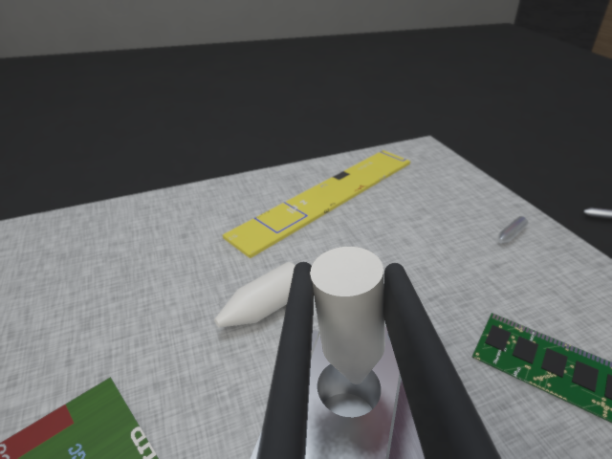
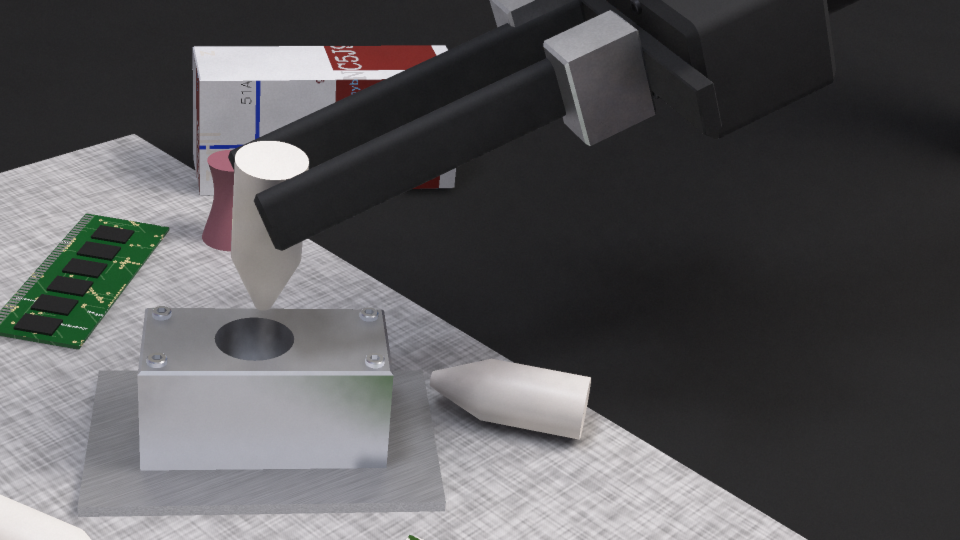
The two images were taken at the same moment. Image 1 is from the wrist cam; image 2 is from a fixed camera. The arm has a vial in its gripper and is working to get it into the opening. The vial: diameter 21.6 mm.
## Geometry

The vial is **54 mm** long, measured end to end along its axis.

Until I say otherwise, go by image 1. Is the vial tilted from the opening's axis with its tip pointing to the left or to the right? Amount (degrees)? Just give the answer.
right, 6°
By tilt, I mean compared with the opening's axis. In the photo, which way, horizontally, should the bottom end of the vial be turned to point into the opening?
Left
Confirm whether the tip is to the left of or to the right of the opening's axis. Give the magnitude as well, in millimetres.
right, 2.5 mm
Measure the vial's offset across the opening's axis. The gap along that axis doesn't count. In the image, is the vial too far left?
No
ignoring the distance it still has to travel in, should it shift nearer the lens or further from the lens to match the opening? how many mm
further from the lens, 2.9 mm
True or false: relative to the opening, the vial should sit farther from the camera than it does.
True
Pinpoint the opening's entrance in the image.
(348, 386)
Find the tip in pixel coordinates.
(356, 377)
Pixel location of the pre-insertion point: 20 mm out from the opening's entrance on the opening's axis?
(351, 354)
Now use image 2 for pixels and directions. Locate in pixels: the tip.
(263, 305)
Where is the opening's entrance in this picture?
(254, 338)
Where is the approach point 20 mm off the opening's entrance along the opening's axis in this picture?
(255, 284)
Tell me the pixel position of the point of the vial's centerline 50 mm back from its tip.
(271, 171)
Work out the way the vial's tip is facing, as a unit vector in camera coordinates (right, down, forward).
[-0.14, 0.81, 0.58]
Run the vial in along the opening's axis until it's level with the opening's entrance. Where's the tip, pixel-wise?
(262, 333)
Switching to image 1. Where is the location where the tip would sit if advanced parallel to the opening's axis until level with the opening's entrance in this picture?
(354, 394)
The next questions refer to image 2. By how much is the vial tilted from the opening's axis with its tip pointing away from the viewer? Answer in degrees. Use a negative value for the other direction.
6
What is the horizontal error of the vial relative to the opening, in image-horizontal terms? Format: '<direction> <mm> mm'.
right 2.4 mm
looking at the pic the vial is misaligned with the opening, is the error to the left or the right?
to the right
